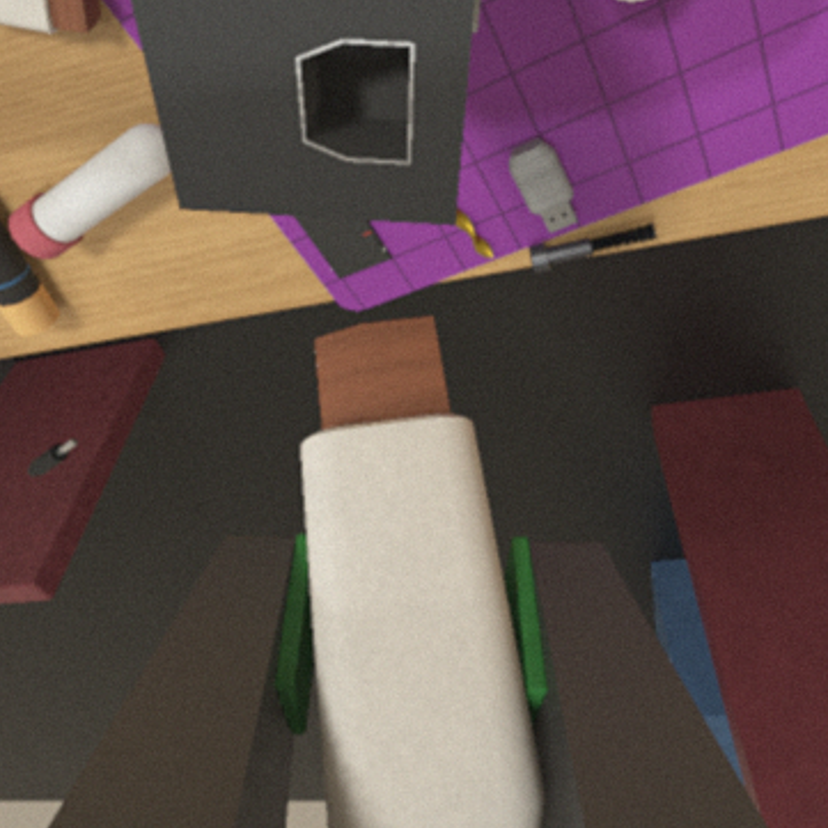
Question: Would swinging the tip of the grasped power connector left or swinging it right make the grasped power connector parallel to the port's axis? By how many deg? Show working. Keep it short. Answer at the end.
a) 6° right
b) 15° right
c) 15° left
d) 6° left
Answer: Tip at (374, 350)
30 mm back along its center line: (411, 637)
If it were straight, that would be at (337, 609)
The difference has a component of 89.6 px right
At about 11.33 px/mm, that's 89.6 / 11.33 = 7.9 mm
Its rear end leans asin(7.9 / 30) = 15° that way, so its tip points left
Answer: b

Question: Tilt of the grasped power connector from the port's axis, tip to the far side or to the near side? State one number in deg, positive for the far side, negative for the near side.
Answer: -18

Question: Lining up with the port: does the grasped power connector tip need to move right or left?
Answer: left

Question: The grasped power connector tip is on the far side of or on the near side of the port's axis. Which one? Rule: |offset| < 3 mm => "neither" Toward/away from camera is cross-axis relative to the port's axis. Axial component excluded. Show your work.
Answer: Tip at (374, 350), port at (355, 104)
Gap along the axis ≈ 22.8 mm
Pushed straight in, it lands at (391, 236)
Its miss has a component of 120.8 px to the far side
Scale that way ≈ 6.74 px/mm
Offset = 120.8 / 6.74 = 17.9 mm
Answer: far side
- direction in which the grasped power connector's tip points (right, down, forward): [-0.14, -0.87, 0.47]
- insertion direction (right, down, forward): [0.06, -0.66, 0.75]
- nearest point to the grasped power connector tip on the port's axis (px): (327, 206)
